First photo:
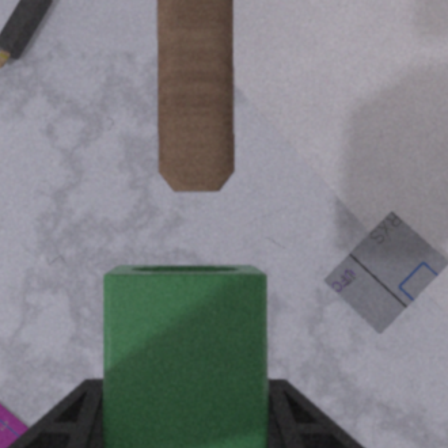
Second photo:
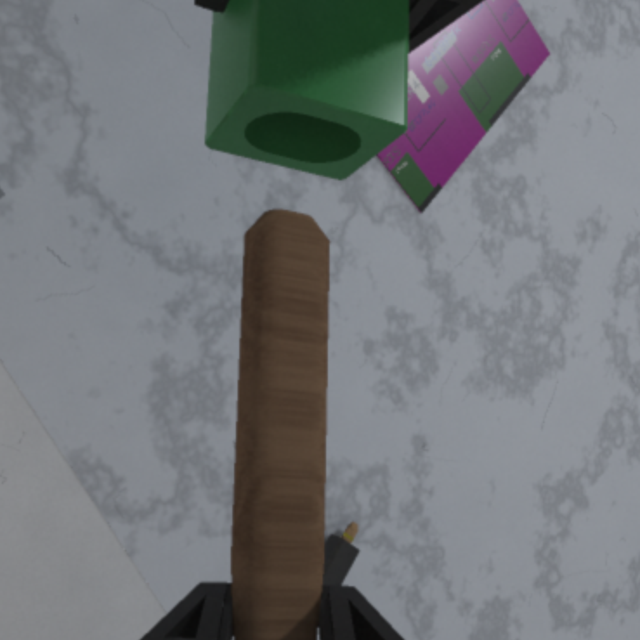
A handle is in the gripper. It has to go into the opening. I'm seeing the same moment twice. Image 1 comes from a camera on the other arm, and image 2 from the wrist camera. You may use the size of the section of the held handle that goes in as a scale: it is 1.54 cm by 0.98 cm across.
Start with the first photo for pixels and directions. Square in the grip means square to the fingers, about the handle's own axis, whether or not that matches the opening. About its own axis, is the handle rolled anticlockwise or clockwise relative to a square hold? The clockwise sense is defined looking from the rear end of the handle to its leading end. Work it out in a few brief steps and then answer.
Across its leading end, its midline runs from (173, 191) to (219, 191)
Square in the fingers, that would run from (175, 191) to (217, 191)
So it's rolled about 24° clockwise
=> Clockwise
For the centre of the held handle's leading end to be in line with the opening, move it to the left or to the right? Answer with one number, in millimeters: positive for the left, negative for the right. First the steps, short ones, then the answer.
Leading end at (196, 191), opening at (185, 268)
Gap along the axis ≈ 15.5 mm
Pushed straight in, it lands at (196, 268)
Its miss has a component of 11.7 px to the right
Scale that way ≈ 5.01 px/mm
Offset = 11.7 / 5.01 = 2.3 mm
=> 2.3
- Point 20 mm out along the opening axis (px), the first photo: (184, 168)
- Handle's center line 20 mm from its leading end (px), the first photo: (195, 92)
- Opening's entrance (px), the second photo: (303, 139)
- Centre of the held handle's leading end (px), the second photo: (288, 217)
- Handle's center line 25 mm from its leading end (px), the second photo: (284, 357)
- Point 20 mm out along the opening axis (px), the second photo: (299, 244)
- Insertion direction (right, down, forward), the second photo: [0.04, -0.98, 0.20]
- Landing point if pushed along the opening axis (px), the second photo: (291, 136)
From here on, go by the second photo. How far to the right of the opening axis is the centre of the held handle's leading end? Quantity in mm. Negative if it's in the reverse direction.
-2.1
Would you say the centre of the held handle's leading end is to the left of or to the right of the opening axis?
Left
